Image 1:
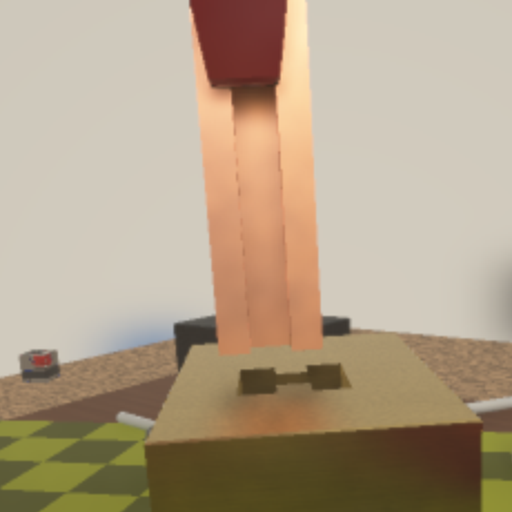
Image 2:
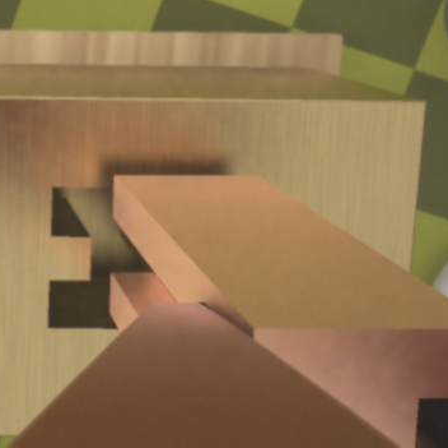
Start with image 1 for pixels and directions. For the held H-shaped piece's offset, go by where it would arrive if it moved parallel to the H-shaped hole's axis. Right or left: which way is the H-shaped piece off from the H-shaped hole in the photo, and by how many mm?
Left, 5.2 mm

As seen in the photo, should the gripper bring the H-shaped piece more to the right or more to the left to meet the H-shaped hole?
It should bring it more to the right.

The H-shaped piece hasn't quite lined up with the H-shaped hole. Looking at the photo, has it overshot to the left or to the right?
It has overshot to the left.

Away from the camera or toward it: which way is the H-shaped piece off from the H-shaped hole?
away
